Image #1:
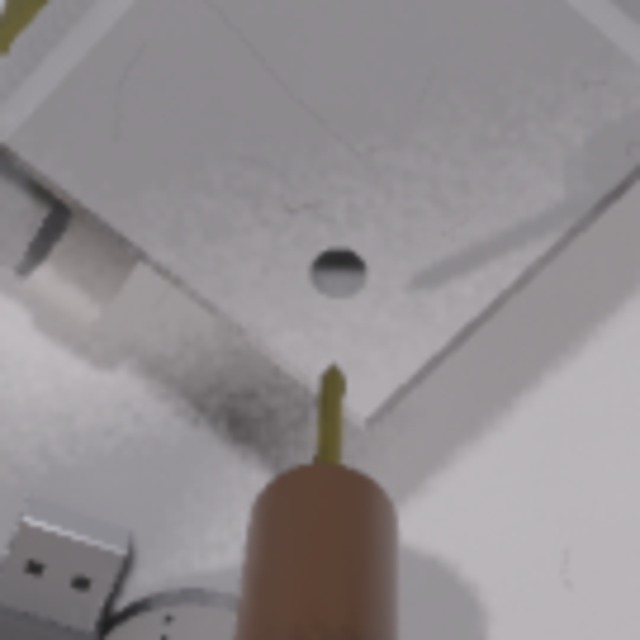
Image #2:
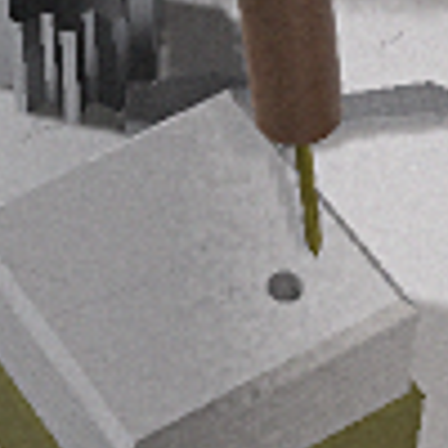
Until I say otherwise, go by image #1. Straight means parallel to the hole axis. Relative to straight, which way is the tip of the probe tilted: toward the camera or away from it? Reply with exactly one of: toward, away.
away
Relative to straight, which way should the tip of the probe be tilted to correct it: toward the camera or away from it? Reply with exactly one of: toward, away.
toward
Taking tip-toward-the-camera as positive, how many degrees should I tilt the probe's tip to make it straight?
7 degrees
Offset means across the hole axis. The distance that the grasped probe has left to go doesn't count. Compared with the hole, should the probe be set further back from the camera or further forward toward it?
Further forward
